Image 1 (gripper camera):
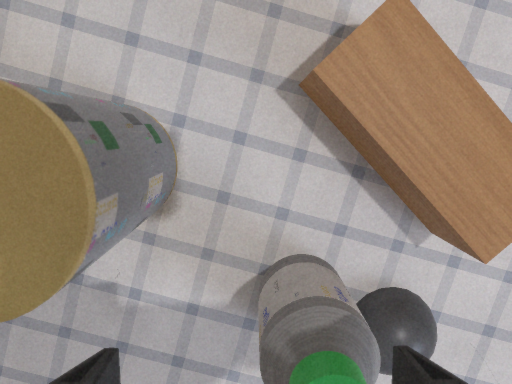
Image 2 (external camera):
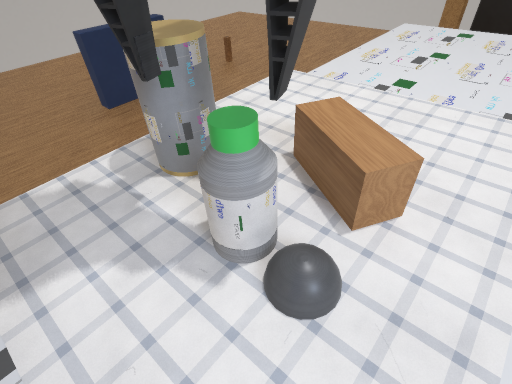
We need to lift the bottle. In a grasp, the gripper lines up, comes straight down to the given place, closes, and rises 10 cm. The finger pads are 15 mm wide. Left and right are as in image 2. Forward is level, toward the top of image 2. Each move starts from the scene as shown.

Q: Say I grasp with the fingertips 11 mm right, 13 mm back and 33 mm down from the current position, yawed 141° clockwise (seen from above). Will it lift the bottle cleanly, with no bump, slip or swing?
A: No.

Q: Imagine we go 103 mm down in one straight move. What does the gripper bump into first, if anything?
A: The bottle

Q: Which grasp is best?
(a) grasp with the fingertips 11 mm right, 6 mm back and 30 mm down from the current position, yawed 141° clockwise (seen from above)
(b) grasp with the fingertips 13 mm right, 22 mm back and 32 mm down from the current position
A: (b)
